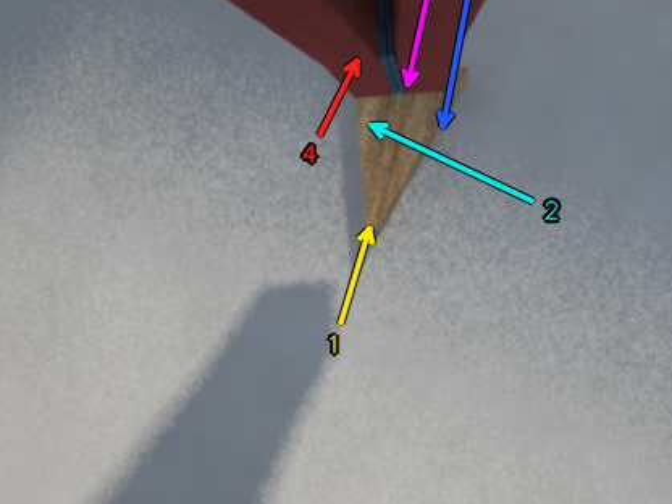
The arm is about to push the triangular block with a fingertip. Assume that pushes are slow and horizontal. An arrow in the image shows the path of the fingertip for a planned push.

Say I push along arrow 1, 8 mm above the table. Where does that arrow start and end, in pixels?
From [340, 322] to [369, 228]

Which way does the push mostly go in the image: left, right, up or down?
up

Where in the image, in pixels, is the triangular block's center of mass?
[398, 122]

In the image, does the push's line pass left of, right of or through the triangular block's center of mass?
Through it

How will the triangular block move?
It slides along with almost no turn.
